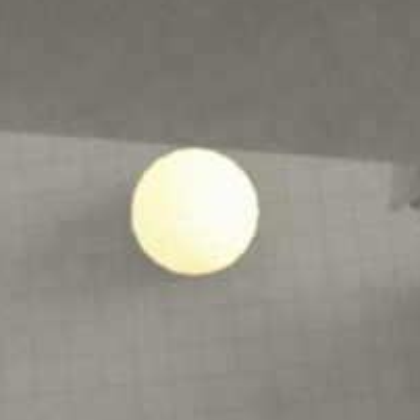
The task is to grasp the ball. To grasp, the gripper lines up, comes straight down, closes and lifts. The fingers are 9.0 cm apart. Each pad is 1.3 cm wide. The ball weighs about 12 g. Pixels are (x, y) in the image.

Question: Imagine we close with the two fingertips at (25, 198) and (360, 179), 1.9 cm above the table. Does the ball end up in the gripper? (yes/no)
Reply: yes
